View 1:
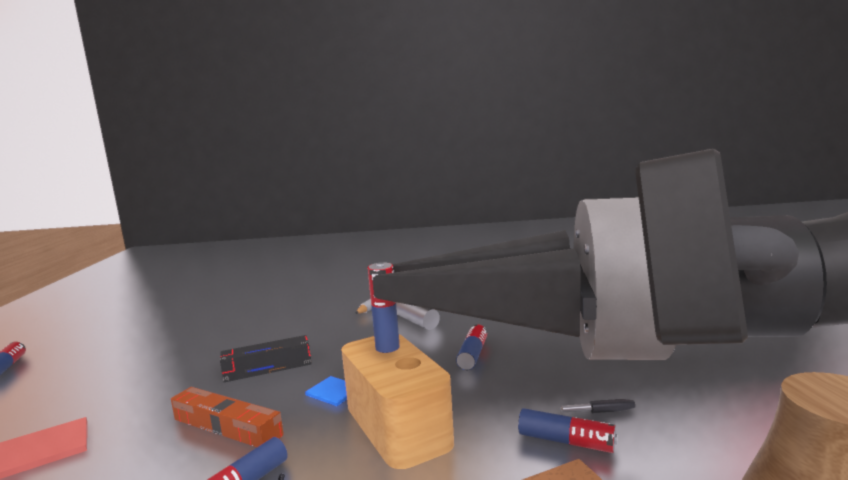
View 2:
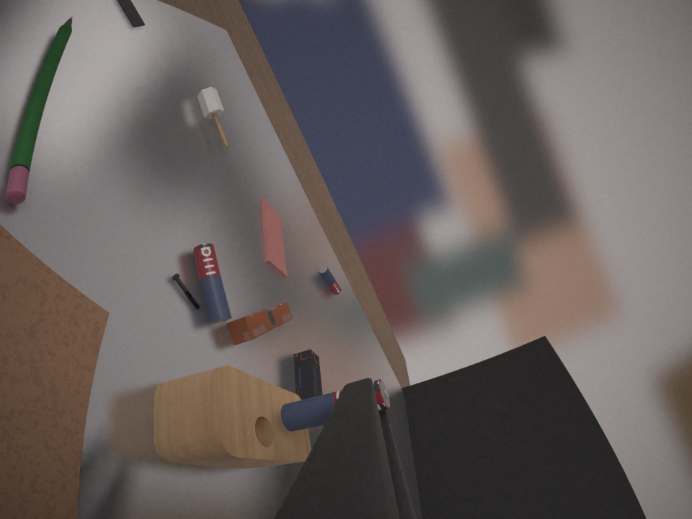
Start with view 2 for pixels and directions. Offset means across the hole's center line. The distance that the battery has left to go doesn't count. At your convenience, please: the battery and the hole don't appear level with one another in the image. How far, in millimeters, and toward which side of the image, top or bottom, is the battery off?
Toward the top, 4.5 mm

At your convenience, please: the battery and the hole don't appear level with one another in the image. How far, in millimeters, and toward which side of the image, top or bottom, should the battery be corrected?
Toward the bottom, 4.5 mm

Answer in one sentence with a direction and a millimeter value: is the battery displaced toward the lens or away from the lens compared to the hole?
It is displaced 12.6 mm away from the lens.

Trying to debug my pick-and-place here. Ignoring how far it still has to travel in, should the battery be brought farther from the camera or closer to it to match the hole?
Closer
